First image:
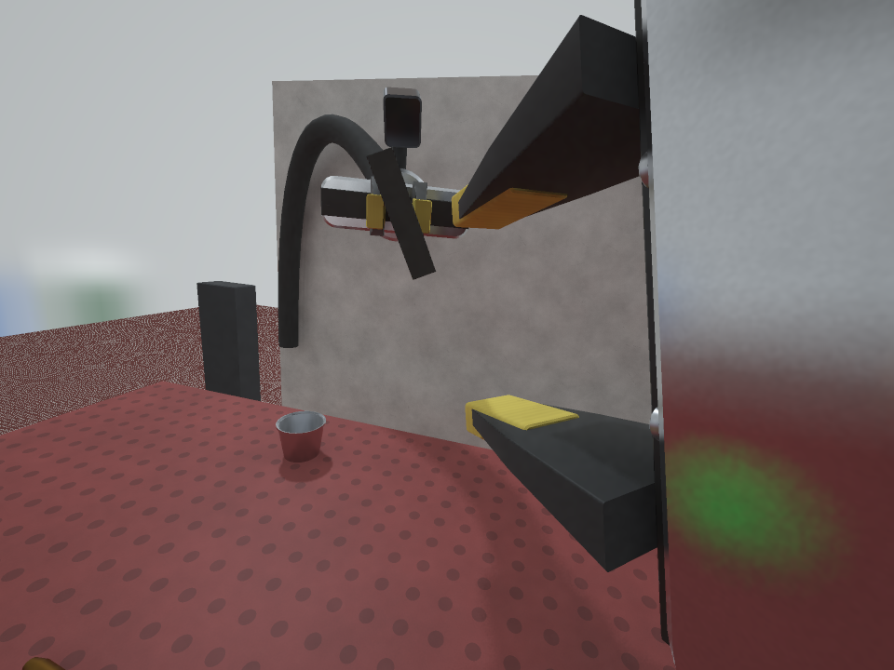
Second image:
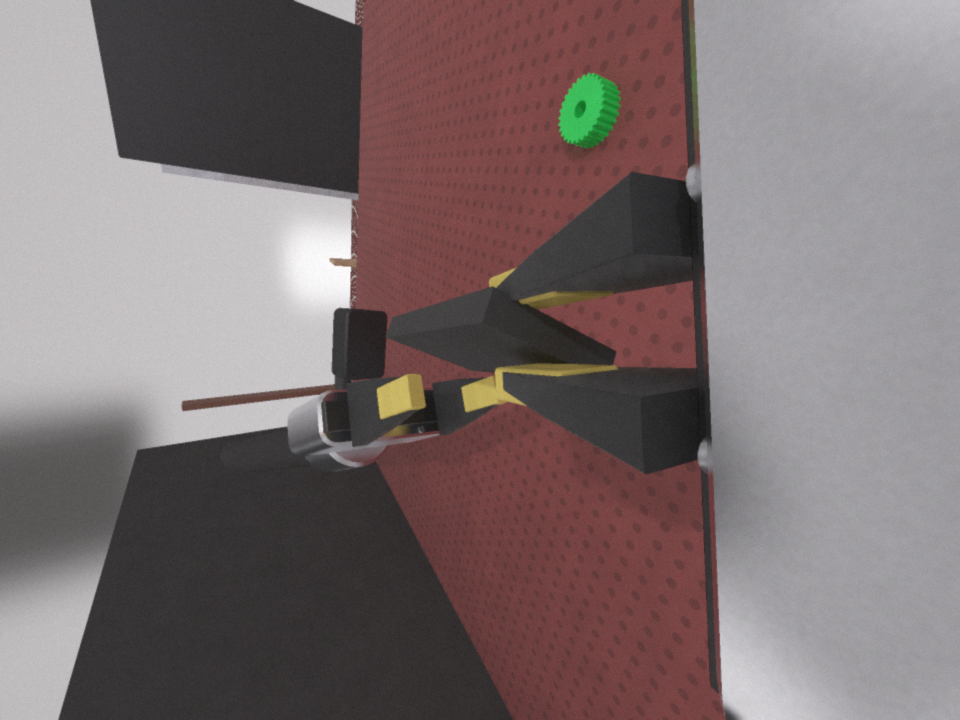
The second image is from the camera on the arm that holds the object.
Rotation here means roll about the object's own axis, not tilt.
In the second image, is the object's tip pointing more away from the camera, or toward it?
away

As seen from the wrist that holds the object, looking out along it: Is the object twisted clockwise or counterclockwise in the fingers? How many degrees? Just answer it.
24 deg clockwise

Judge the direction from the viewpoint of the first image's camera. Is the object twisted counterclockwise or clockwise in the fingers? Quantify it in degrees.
24 deg counterclockwise

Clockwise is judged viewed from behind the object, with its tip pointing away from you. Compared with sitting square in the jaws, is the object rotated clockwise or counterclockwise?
clockwise
